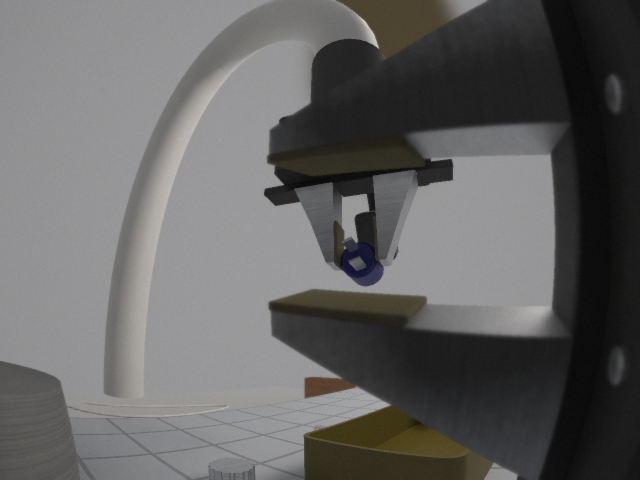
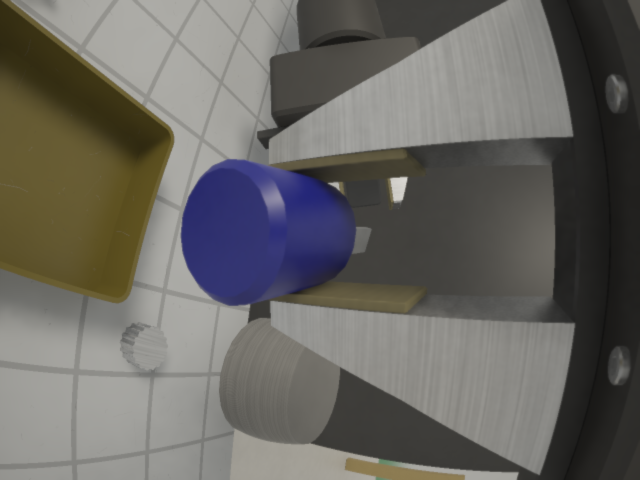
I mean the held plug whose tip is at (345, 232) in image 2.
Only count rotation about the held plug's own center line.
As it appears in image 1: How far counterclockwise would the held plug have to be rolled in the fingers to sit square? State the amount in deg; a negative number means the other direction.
-18
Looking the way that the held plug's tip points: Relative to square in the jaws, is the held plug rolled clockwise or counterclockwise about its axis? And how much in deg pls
18 deg clockwise
